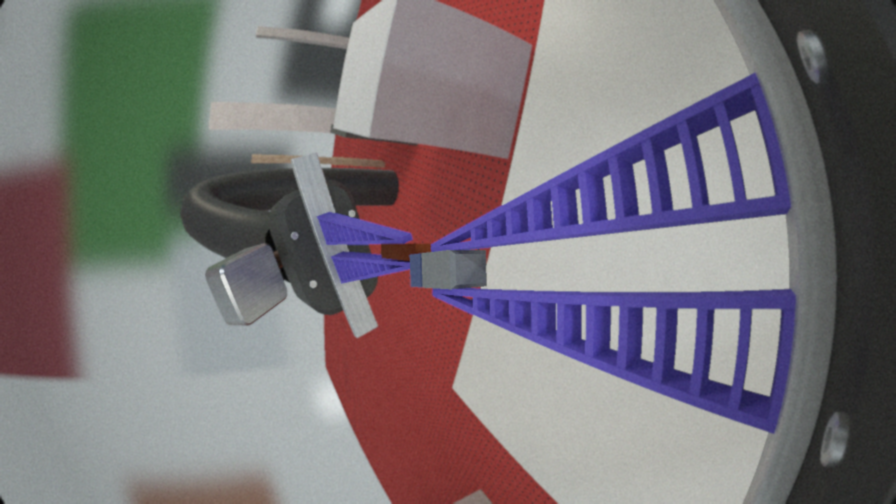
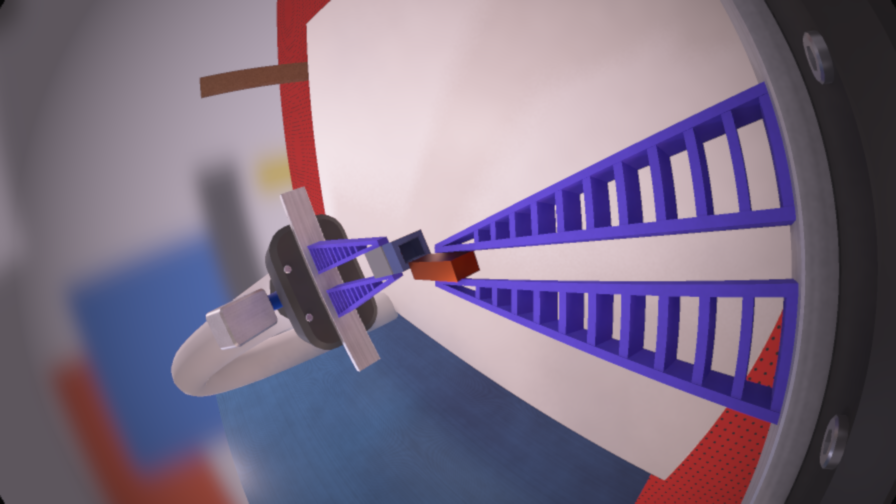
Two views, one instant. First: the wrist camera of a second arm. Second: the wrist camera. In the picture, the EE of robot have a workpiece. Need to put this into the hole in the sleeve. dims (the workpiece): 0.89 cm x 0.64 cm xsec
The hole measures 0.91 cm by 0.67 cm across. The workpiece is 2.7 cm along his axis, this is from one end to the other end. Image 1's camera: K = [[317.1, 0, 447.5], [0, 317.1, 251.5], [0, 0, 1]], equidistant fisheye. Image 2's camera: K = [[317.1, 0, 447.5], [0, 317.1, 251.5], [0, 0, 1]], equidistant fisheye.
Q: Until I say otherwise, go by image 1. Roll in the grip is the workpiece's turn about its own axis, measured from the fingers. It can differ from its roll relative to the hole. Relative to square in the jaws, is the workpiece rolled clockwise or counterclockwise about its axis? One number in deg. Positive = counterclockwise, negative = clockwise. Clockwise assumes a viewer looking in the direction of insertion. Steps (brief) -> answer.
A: Across its leading end, its midline runs from [425, 243] to [425, 260]
Square in the fingers, that would run from [422, 244] to [427, 260]
So it's rolled about 20° counterclockwise
Final answer: 20

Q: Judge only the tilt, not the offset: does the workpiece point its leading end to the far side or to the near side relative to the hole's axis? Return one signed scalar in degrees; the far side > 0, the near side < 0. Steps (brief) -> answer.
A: Leading end at [425, 252]
20 mm back along its center line: [398, 251]
If it were straight, that would be at [402, 255]
The difference has a component of 4.2 px to the near side
At about 2.13 px/mm, that's 4.2 / 2.13 = 2.0 mm
Its tail end leans asin(2.0 / 20) = 6° that way, so its leading end points to the far side
Final answer: 6

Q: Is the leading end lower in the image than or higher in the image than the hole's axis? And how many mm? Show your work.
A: Leading end at [425, 252], hole at [426, 270]
Gap along the axis ≈ 0.9 mm
Pushed straight in, it lands at [426, 251]
Its miss has a component of 18.3 px toward the top of the picture
Scale that way ≈ 2.72 px/mm
Offset = 18.3 / 2.72 = 6.7 mm
Final answer: higher, 6.7 mm

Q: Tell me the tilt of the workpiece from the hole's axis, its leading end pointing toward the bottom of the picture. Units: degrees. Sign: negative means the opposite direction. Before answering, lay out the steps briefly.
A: Leading end at [425, 252]
20 mm back along its center line: [398, 251]
If it were straight, that would be at [402, 255]
The difference has a component of 4.4 px toward the top of the picture
At about 2.36 px/mm, that's 4.4 / 2.36 = 1.9 mm
Its tail end leans asin(1.9 / 20) = 5° that way, so its leading end points toward the bottom of the picture
Final answer: 5

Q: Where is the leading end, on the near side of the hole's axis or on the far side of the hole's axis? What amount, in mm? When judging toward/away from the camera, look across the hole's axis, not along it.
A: far side, 0.4 mm
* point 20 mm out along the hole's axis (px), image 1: [403, 270]
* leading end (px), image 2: [421, 266]
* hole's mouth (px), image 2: [412, 249]
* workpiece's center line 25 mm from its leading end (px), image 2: [461, 265]
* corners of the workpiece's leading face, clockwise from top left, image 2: [407, 262], [428, 253], [434, 270], [414, 279]
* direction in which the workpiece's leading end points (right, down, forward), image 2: [-0.54, 0.05, 0.84]
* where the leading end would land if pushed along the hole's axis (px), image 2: [420, 266]

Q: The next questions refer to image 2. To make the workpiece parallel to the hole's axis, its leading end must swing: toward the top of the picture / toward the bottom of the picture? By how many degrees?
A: down, 6°

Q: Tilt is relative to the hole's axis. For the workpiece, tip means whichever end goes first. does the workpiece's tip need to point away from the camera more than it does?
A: no

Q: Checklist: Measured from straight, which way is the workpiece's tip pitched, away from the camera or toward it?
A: The tip is pitched 5° away from the camera.
